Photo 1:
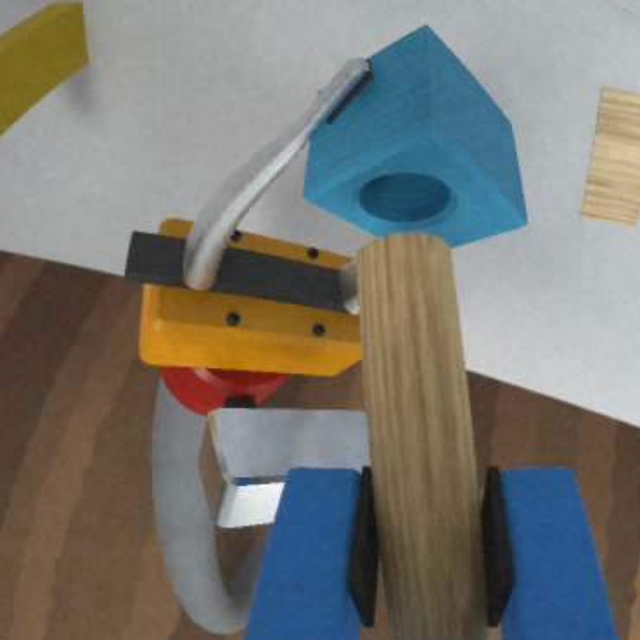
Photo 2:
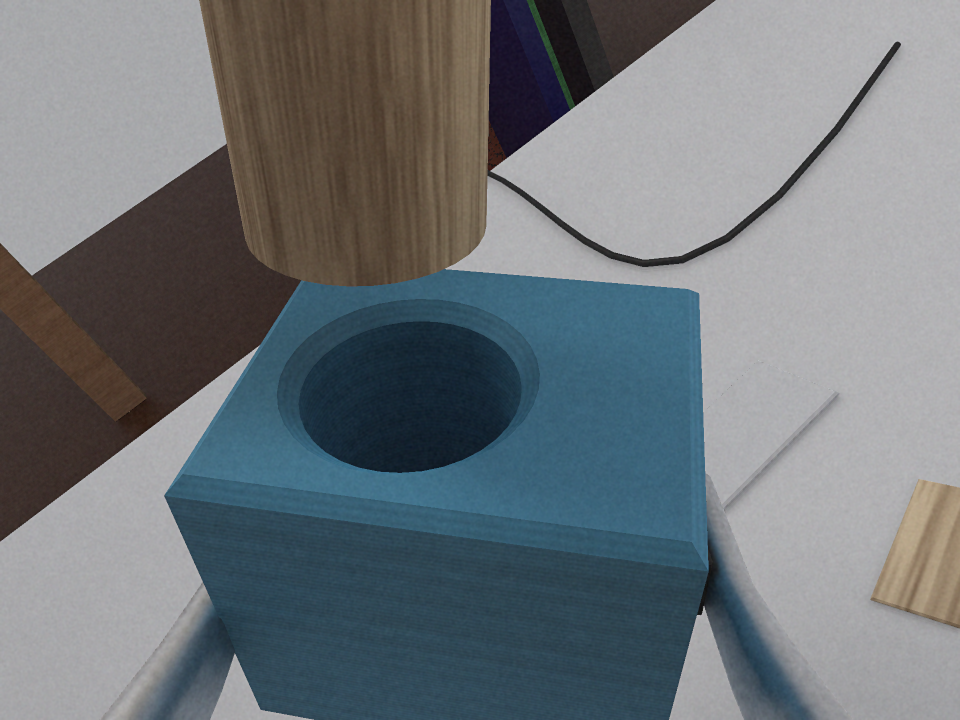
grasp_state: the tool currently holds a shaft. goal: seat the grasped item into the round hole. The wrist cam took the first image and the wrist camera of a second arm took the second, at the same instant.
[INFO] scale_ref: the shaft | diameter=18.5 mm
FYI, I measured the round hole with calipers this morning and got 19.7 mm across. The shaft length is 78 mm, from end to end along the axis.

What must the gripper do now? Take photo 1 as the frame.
Tilt the shaft's back end 4° left, pivoting on its tip. Shift the shaft 2.8 mm farther from the camera. Then push it straight in.
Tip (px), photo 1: (403, 256)
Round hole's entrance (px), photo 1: (404, 204)
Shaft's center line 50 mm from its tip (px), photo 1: (428, 521)
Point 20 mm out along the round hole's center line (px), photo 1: (405, 288)
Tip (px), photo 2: (367, 222)
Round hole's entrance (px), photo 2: (409, 375)
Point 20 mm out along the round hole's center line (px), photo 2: (383, 164)
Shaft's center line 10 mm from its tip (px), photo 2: (356, 93)
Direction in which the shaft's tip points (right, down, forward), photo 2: [-0.01, 0.79, 0.61]
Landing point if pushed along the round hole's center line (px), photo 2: (387, 361)
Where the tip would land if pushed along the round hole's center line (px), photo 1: (403, 197)

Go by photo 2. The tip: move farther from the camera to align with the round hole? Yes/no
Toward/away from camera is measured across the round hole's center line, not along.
No

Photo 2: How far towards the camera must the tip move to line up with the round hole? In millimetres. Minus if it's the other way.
+2.2
